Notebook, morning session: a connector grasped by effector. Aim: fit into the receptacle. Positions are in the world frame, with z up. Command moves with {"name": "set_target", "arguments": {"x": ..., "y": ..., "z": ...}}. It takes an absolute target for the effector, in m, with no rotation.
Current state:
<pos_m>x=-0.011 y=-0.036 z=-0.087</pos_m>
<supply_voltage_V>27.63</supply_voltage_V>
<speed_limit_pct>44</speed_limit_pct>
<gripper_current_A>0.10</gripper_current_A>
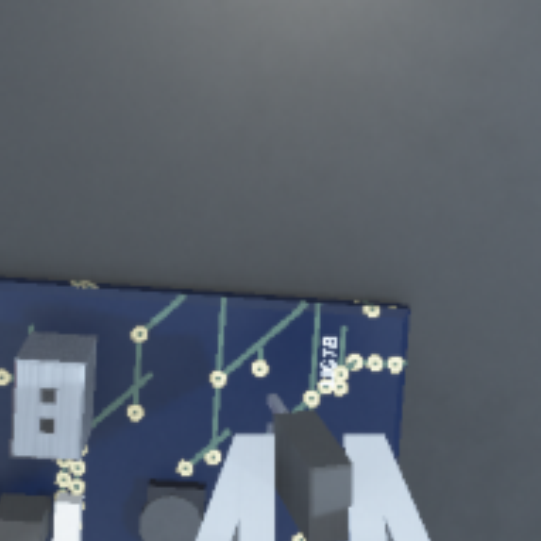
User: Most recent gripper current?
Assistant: 0.10 A
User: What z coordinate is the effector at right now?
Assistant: -0.087
